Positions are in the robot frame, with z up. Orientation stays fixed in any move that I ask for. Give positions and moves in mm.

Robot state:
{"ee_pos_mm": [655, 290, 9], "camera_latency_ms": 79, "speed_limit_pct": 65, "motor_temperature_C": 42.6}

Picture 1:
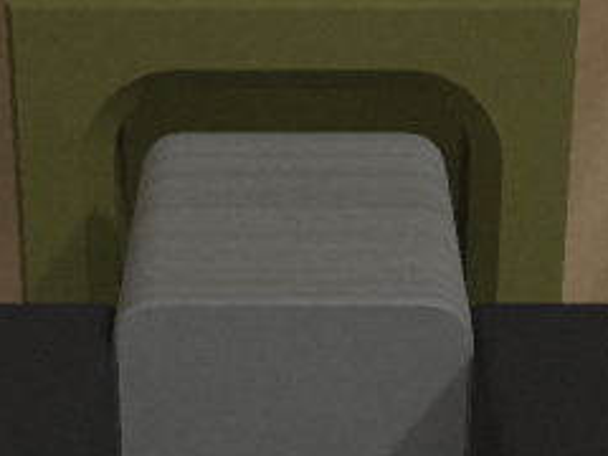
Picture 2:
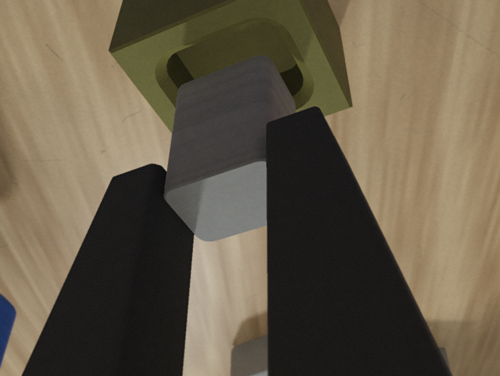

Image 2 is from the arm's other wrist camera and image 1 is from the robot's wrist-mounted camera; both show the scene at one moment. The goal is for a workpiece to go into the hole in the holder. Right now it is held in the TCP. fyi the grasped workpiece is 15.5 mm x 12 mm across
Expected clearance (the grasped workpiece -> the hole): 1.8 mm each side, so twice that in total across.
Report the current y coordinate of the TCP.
290 mm
